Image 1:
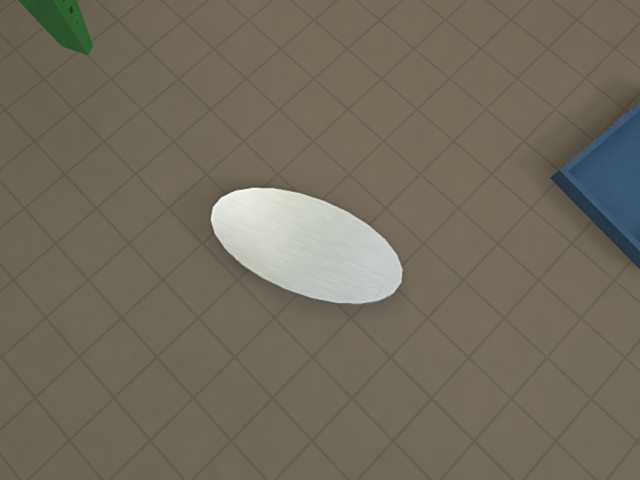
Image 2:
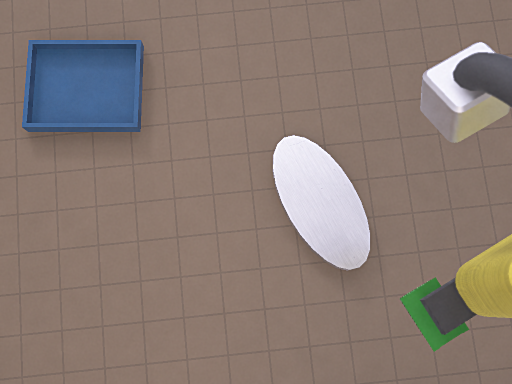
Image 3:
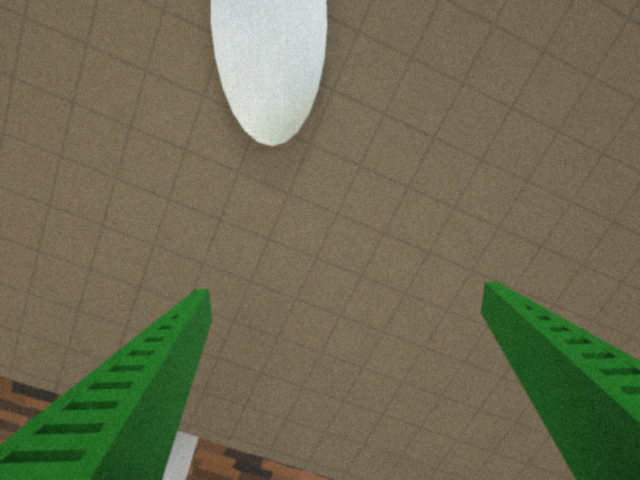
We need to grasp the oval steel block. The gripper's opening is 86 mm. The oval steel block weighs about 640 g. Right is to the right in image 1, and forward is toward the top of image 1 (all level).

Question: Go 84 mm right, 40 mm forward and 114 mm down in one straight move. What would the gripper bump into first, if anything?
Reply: Nothing
